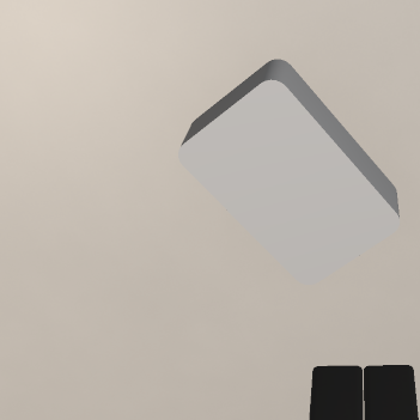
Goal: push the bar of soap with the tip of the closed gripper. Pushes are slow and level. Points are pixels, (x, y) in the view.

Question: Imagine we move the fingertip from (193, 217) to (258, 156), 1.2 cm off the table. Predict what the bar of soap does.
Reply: It slides, and turns clockwise by about 25° (seen from above).
